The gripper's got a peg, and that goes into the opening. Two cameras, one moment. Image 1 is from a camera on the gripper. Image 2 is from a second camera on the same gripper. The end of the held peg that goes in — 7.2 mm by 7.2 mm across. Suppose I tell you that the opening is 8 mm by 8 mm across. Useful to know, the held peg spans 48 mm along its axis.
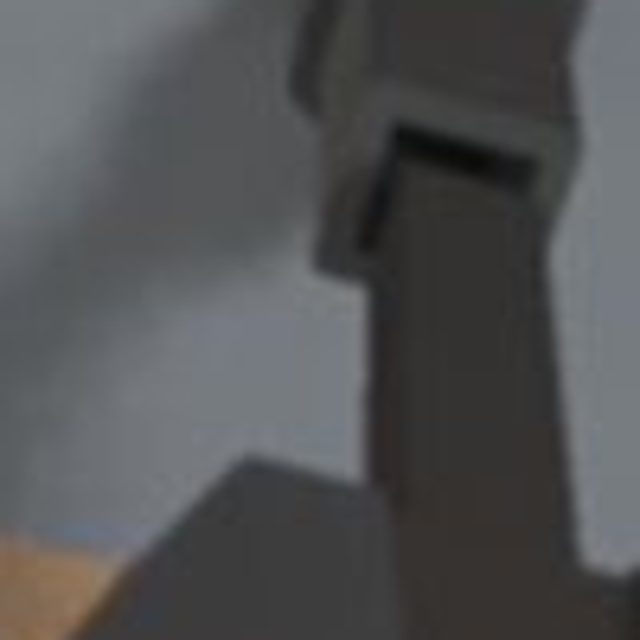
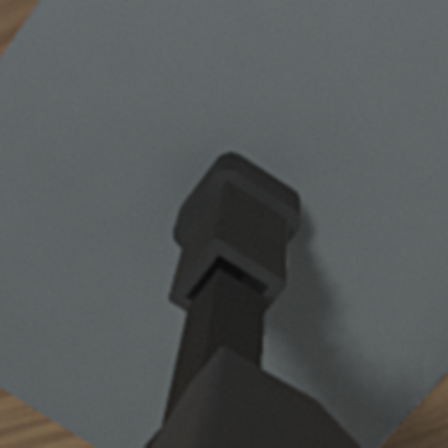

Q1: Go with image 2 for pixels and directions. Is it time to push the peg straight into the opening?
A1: Yes. It's lined up and straight, so guide it straight in.
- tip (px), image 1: (453, 239)
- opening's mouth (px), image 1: (446, 205)
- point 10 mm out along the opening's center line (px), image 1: (449, 301)
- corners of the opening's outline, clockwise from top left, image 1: (393, 117), (544, 159), (498, 292), (350, 251)
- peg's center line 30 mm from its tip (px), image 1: (469, 586)
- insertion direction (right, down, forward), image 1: [0.06, -0.30, 0.95]
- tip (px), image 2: (226, 301)
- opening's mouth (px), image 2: (227, 291)
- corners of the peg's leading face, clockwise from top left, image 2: (219, 267), (266, 296), (234, 335), (187, 306)
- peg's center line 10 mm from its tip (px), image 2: (221, 338)
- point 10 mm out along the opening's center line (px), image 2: (221, 326)
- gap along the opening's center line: 3 mm
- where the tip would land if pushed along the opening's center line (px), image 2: (228, 290)
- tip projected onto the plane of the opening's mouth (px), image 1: (452, 207)
